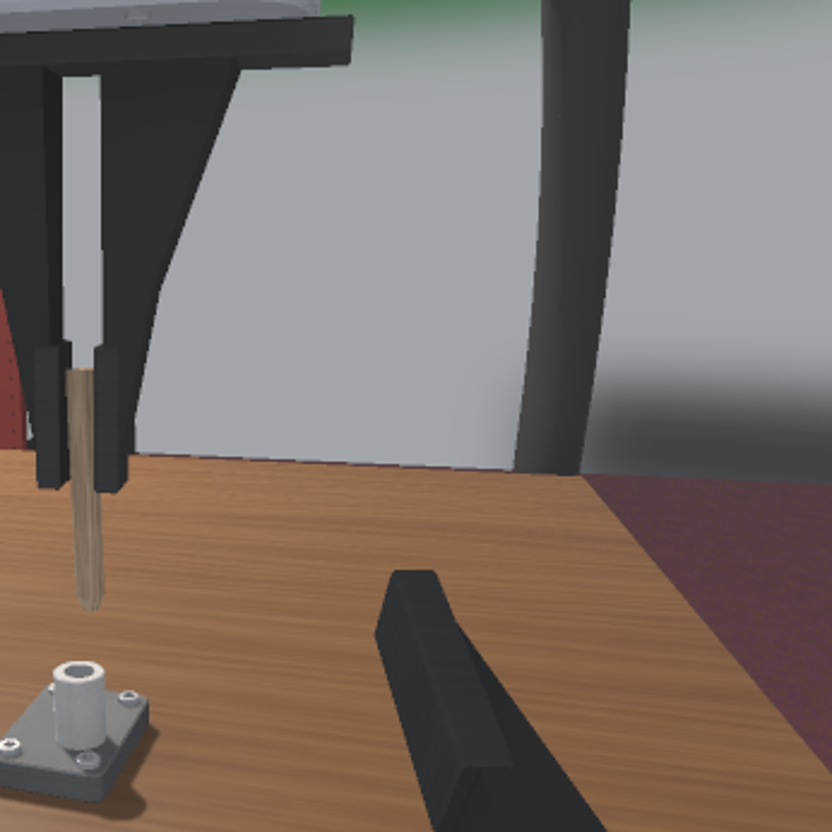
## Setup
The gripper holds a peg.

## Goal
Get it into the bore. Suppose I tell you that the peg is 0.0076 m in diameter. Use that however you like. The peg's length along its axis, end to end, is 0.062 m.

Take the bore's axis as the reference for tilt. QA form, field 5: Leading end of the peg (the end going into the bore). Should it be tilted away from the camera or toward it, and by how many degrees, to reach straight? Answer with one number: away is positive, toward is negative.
3.4°

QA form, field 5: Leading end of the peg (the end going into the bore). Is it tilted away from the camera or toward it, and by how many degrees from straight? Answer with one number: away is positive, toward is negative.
-3.4°

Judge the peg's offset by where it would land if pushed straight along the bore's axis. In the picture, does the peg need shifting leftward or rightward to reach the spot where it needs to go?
It needs shifting leftward.

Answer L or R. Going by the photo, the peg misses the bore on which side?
R

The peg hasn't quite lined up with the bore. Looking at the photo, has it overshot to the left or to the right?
It has overshot to the right.
